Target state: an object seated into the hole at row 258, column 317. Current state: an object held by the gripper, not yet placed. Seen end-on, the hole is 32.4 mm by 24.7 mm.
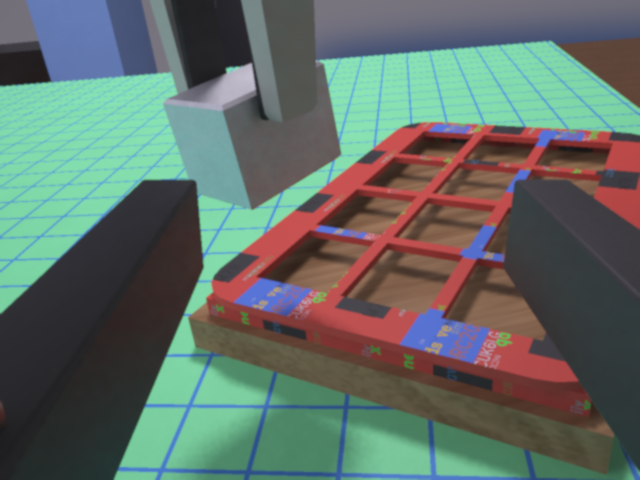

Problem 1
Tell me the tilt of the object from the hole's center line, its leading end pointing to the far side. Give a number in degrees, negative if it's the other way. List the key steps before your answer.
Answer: If it were straight, the object would be seen about 69° from end-on
It's seen about 68° from end-on
Its top leans 69 - 68 = 1° to the near side, so its leading end points to the far side
Answer: 1
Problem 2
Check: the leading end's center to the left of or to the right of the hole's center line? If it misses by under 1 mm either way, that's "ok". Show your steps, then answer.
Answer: Leading end at (268, 176), hole at (317, 258)
Gap along the axis ≈ 36.5 mm
Pushed straight in, it lands at (287, 297)
Its miss has a component of 35.3 px left
Scale that way ≈ 3.39 px/mm
Offset = 35.3 / 3.39 = 10.4 mm
Answer: left
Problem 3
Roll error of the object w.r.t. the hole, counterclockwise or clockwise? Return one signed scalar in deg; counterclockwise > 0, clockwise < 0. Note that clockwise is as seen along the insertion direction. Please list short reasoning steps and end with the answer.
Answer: Across its leading end, its midline runs from (224, 201) to (308, 153)
Matched to the hole, that would run from (235, 203) to (297, 152)
So it's rolled about 14° clockwise
Answer: -14
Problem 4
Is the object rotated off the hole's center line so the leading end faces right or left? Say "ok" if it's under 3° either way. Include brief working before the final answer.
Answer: Leading end at (268, 176)
20 mm back along its center line: (247, 98)
If it were straight, that would be at (256, 96)
The difference has a component of 8.6 px left
At about 4.28 px/mm, that's 8.6 / 4.28 = 2.0 mm
Its top leans asin(2.0 / 20) = 6° that way, so its leading end points right
Answer: right
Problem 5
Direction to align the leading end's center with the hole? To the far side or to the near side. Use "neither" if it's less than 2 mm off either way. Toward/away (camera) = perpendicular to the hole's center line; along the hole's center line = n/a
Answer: far side
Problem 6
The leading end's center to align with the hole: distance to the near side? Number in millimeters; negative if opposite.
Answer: -20.0
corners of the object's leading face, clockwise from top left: (198, 194), (281, 148), (337, 158), (252, 210)
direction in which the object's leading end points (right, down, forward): [0.20, 0.85, 0.49]
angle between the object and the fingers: 6°
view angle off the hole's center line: 61°
